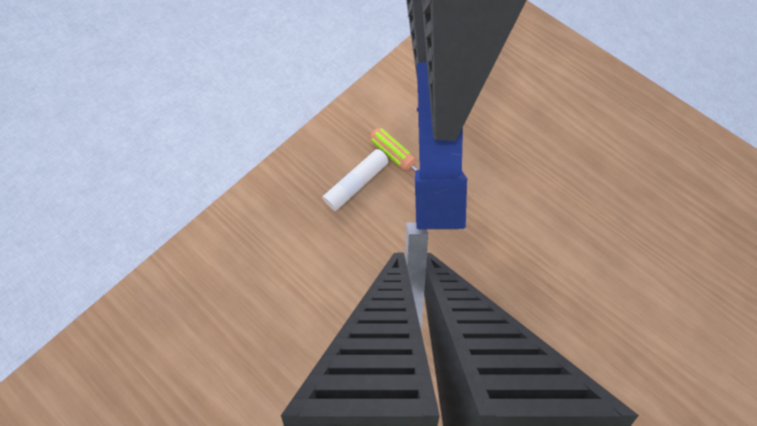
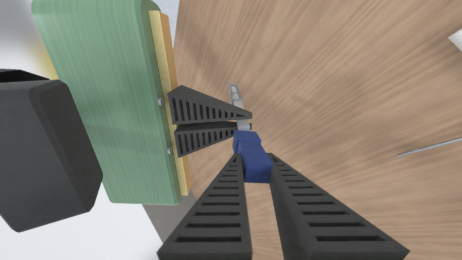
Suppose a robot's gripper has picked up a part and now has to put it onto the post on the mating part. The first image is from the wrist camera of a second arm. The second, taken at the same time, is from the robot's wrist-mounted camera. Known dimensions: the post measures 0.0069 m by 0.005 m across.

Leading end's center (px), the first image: [439, 219]
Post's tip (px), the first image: [416, 228]
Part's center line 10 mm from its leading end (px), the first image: [439, 182]
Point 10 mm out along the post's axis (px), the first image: [419, 192]
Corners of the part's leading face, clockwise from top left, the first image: [416, 211], [459, 210], [466, 229], [416, 230]
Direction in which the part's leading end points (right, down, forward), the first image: [0.07, 0.94, 0.33]
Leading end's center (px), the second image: [244, 139]
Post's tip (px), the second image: [244, 129]
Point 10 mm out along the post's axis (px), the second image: [246, 136]
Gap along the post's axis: 2.5 mm
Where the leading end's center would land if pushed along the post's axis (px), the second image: [243, 137]
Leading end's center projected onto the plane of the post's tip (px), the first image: [438, 228]

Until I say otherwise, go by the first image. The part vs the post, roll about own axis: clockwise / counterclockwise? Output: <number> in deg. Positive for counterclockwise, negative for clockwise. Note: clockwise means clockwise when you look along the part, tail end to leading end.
-8

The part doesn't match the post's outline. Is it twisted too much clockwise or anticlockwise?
clockwise

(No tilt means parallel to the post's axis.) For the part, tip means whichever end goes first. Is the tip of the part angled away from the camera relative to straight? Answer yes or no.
no

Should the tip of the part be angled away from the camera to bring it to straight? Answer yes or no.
yes

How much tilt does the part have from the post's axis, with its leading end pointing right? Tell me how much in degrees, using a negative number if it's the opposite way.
5

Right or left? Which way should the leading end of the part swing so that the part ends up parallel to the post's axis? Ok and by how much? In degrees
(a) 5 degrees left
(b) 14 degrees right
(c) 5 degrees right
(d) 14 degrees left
a

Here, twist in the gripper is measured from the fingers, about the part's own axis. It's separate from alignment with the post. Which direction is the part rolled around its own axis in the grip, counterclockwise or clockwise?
Clockwise

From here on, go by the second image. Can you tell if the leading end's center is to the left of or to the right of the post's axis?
Left

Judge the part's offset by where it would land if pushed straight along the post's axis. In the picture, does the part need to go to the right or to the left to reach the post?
It needs to go to the right.

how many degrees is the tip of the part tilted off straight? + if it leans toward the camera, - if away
-3°

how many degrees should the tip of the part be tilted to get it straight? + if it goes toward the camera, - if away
+3°
